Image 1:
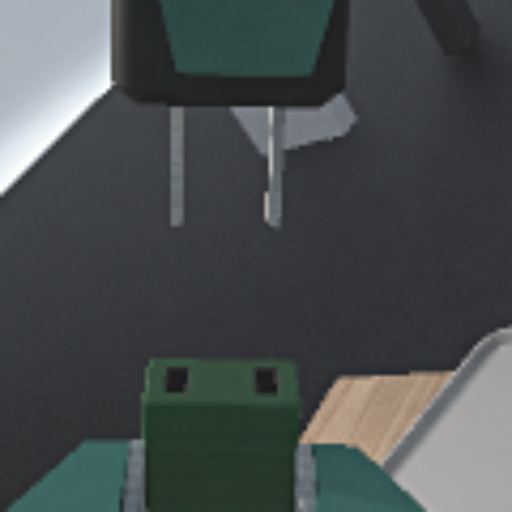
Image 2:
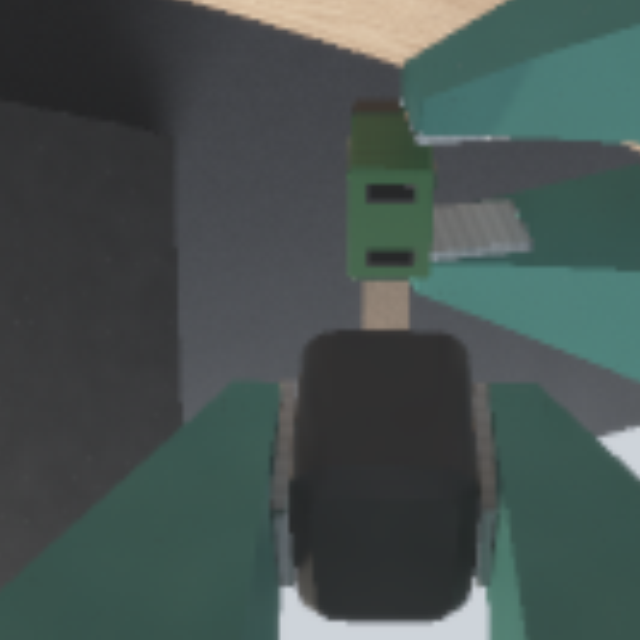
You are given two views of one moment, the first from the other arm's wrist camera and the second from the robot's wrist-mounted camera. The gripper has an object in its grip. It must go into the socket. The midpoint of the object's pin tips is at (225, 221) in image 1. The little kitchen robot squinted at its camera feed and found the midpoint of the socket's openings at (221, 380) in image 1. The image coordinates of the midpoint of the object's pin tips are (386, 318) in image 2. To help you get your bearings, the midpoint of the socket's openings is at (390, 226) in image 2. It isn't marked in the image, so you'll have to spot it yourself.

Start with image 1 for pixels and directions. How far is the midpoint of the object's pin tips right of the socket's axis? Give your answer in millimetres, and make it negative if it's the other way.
0.0
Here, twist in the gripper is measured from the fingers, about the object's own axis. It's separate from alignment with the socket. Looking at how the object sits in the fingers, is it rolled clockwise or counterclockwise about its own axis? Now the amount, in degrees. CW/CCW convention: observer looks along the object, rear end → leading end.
0 degrees
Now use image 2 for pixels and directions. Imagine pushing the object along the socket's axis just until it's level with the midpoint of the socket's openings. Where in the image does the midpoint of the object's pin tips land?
(387, 226)
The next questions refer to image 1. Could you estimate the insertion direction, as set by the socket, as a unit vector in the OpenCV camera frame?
[-0.03, 0.84, 0.54]
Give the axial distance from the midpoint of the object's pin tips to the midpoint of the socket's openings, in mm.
23.4 mm
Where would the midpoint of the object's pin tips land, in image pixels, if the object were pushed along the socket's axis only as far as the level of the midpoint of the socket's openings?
(222, 378)
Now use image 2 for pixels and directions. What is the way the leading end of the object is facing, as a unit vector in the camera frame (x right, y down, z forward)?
[-0.02, -0.71, 0.71]
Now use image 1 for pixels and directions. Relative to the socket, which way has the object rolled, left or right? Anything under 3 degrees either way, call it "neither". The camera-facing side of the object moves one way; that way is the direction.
neither
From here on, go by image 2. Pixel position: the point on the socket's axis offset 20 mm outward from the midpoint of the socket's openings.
(389, 303)
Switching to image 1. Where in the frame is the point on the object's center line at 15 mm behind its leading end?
(227, 110)
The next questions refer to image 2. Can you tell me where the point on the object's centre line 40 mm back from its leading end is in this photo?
(384, 530)
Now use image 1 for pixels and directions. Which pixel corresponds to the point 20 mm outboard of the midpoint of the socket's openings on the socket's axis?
(224, 246)
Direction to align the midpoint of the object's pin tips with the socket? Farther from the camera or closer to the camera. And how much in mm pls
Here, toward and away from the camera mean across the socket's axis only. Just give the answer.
closer, 0.5 mm
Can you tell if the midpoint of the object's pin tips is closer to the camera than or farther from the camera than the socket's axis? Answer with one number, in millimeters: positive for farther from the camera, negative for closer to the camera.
+0.5
